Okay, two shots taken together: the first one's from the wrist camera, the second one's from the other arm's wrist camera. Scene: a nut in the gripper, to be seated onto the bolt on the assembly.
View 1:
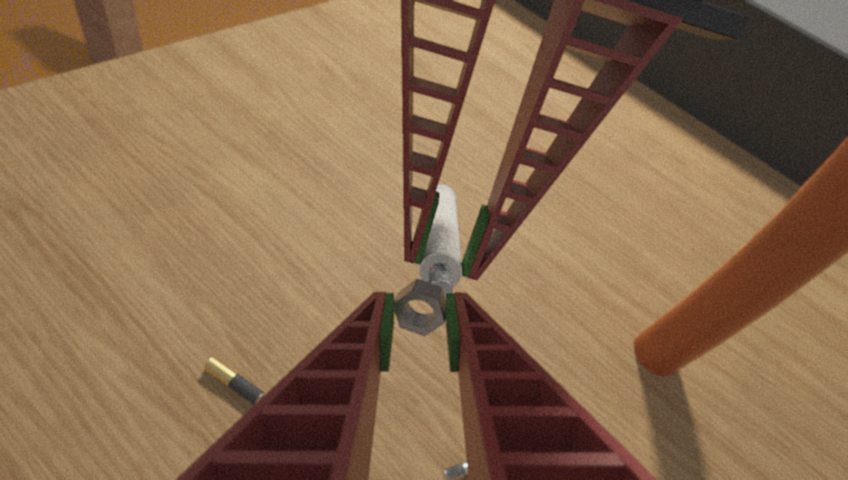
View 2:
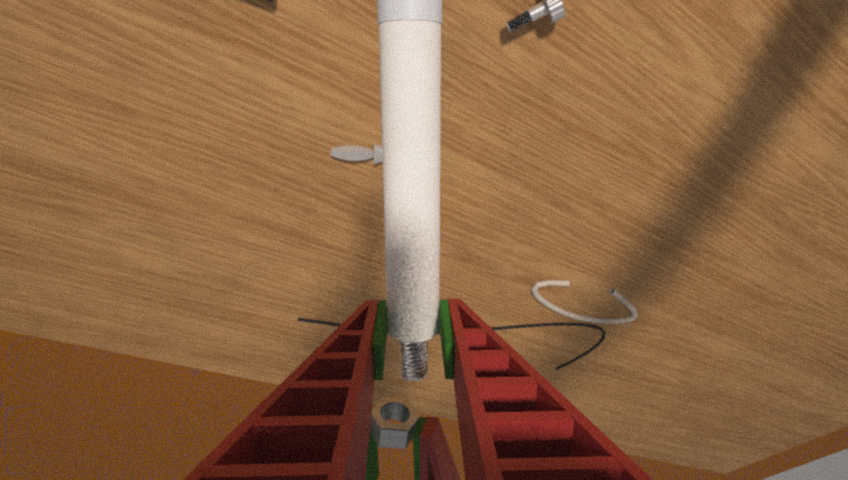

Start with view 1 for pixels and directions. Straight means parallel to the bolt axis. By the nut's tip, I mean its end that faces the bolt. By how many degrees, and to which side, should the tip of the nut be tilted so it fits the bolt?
9.7° to the left
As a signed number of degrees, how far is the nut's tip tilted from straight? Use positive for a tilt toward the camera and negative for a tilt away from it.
+4.1°
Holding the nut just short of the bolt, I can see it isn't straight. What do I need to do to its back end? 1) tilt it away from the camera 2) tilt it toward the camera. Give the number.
2
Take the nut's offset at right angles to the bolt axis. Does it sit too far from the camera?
No.
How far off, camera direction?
3.1 mm too close to the camera.
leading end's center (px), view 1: x=423, y=300
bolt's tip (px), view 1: x=440, y=291
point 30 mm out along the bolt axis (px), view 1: x=440, y=349
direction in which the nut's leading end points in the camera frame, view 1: [0.20, -0.42, 0.88]
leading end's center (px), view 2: x=395, y=412
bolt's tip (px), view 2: x=413, y=373
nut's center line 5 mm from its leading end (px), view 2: x=393, y=426
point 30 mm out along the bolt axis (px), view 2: x=415, y=460
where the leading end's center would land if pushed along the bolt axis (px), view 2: x=394, y=377
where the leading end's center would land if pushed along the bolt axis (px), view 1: x=424, y=281
